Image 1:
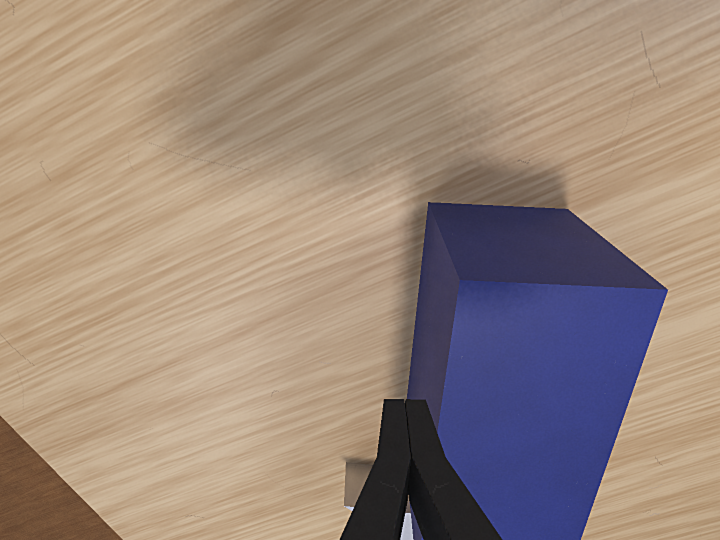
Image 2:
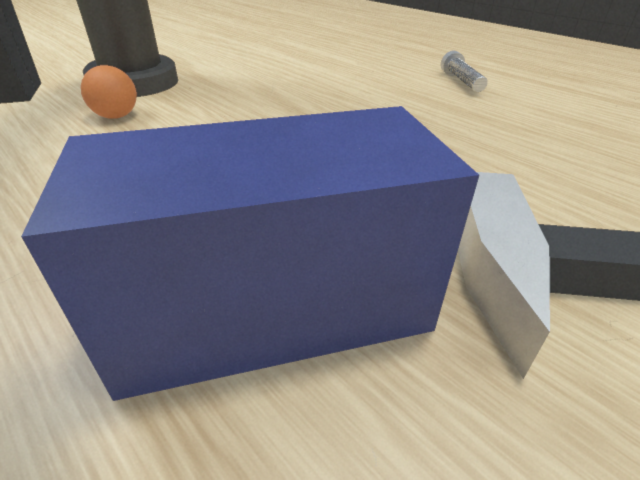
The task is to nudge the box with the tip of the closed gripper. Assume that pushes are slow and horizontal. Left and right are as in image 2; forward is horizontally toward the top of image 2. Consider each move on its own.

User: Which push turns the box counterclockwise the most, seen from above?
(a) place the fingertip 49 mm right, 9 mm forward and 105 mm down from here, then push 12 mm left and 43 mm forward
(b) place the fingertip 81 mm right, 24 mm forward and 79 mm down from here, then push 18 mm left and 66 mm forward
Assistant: (b)

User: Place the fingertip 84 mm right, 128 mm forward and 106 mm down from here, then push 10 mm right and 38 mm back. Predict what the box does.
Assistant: It slides, and turns clockwise by about 20° (seen from above).
